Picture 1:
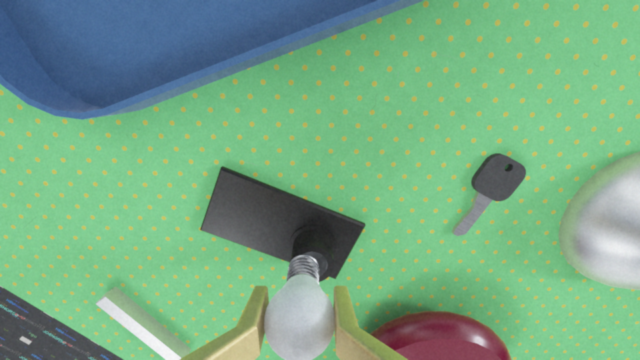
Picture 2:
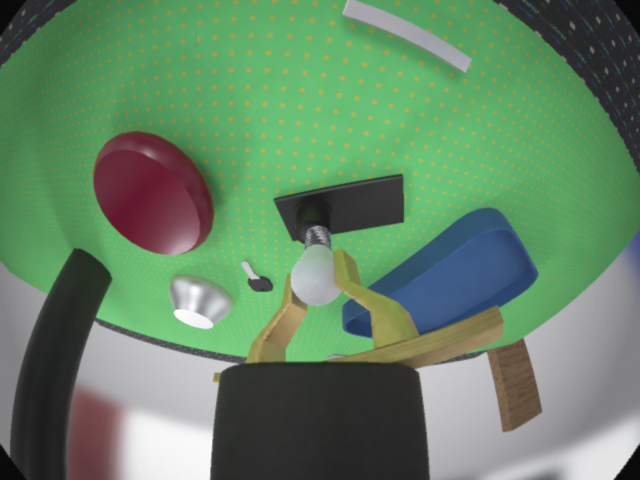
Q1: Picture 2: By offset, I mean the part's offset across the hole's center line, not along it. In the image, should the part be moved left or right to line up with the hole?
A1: Left
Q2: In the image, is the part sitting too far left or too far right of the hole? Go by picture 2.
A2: Right
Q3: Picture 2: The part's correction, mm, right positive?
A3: -3.3 mm
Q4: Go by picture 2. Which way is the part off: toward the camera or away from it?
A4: Toward the camera, 1.7 mm.
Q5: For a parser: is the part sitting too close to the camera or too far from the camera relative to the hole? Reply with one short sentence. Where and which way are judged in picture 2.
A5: It is too close to the camera.
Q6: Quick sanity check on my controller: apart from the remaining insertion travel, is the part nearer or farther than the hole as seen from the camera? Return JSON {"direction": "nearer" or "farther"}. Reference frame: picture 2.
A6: {"direction": "nearer"}
